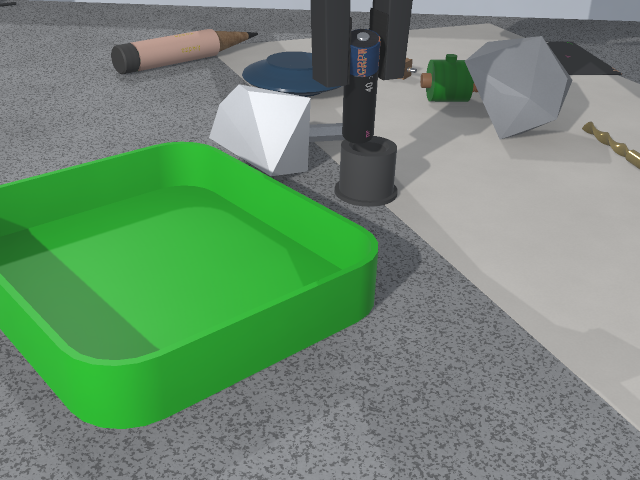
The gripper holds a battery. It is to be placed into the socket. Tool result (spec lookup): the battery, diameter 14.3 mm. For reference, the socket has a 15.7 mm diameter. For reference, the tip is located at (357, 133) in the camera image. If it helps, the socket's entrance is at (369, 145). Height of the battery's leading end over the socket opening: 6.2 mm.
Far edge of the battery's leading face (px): (358, 123)
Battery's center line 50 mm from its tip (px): (363, 38)
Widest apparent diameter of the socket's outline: 34 px
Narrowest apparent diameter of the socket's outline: 13 px
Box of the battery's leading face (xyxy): [342, 123, 373, 144]
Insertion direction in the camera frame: [-0.03, 0.87, 0.49]
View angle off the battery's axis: 50°
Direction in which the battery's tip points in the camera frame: [0.00, 0.67, 0.74]
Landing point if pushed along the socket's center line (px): (357, 146)

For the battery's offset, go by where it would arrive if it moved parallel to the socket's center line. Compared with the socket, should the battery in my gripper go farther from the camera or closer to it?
It should go farther from the camera.

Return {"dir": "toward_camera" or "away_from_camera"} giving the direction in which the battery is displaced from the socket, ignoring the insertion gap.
{"dir": "toward_camera"}

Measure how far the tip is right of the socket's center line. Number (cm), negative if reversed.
-0.54

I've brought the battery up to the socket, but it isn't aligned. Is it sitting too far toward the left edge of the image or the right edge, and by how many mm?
The left edge, 5.4 mm

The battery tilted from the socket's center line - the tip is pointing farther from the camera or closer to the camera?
Farther

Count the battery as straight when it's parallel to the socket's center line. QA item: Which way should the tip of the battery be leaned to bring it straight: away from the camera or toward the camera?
The tip should be leaned 19° toward the camera.
